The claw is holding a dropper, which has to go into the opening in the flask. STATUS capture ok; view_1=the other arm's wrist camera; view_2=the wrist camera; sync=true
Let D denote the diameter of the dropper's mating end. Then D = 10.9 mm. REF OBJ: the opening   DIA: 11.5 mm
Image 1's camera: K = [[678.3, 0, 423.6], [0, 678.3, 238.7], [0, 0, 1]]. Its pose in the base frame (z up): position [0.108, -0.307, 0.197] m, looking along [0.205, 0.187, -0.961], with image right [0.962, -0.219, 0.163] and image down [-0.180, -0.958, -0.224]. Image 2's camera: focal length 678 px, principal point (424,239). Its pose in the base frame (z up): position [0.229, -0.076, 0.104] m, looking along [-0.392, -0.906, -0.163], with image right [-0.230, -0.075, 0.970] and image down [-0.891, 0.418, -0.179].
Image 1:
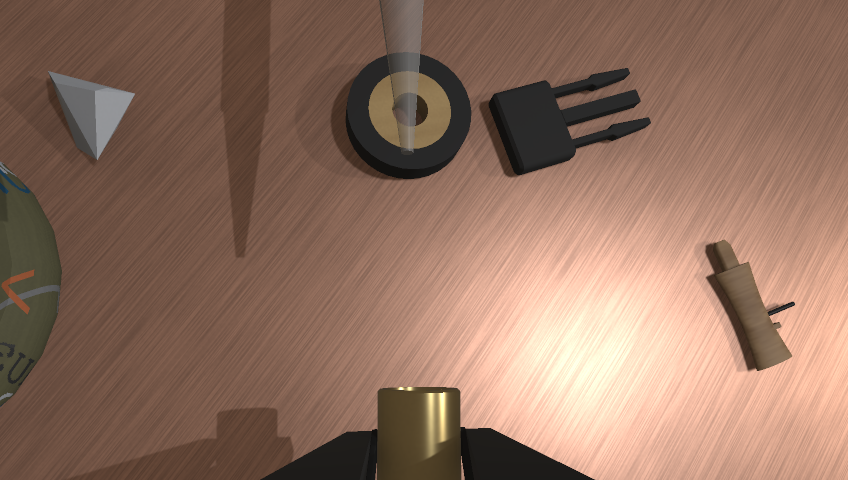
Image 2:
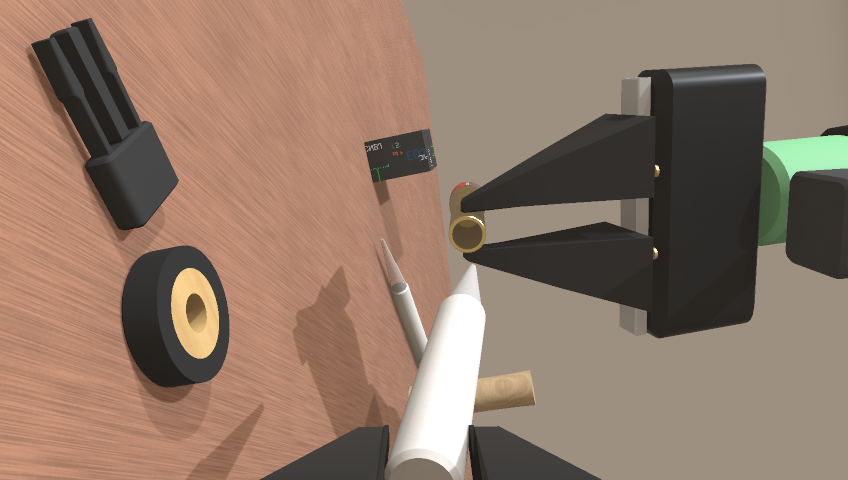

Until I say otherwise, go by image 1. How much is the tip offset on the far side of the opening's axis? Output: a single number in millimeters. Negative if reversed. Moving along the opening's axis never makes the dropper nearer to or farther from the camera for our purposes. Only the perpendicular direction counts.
-1.6

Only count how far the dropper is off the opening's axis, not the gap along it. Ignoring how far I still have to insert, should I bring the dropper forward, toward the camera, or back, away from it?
I should bring it back.

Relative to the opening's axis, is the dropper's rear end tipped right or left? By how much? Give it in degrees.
left, 2 degrees
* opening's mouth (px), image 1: (418,388)
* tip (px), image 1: (407,152)
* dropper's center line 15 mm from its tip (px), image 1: (404,77)
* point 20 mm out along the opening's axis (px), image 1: (418,273)
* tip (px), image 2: (472,267)
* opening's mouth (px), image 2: (467,234)
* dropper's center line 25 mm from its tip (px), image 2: (466,293)
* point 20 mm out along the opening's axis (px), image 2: (467,246)
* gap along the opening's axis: 41.8 mm
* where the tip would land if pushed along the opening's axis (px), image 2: (471,239)
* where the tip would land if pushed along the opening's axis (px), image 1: (407,389)

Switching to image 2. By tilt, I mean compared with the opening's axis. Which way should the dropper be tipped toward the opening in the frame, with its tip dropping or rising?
dropping

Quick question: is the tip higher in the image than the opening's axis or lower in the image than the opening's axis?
lower

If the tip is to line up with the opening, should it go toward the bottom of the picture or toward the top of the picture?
up
